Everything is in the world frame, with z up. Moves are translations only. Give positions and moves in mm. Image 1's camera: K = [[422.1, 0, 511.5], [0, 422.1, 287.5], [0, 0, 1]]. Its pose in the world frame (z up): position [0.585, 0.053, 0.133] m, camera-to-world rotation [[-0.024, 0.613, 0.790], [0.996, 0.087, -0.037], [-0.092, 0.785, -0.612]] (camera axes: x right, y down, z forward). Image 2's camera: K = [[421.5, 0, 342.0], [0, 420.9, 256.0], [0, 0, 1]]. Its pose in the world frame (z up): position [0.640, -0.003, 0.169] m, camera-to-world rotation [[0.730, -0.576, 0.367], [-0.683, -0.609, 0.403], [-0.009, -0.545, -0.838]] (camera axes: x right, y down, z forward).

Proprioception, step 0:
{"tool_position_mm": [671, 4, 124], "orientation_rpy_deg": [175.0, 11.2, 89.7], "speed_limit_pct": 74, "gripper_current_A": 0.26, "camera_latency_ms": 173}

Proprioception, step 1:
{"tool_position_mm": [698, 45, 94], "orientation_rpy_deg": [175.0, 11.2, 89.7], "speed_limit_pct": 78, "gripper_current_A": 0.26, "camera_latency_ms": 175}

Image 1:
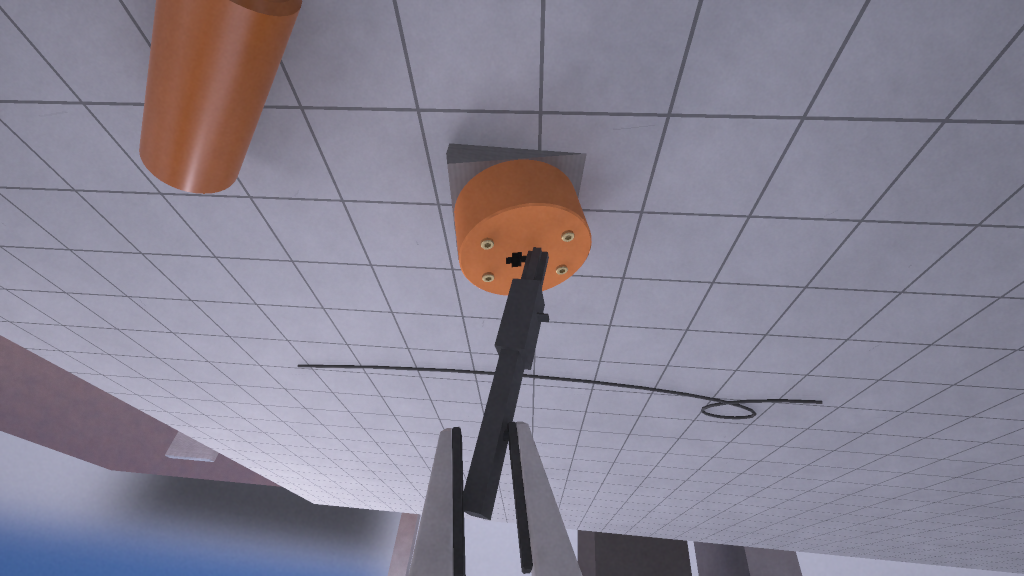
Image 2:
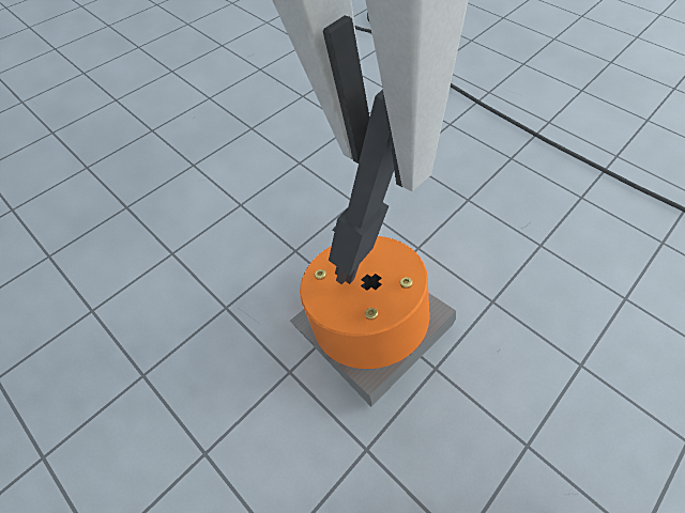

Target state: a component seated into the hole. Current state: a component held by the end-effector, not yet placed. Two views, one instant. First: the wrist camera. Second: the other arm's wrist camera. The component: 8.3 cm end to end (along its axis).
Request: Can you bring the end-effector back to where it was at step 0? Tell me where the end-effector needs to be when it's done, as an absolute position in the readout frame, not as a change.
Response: [671, 4, 124]
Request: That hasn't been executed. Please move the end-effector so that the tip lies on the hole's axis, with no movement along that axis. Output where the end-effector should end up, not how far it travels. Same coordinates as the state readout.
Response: [705, 38, 96]
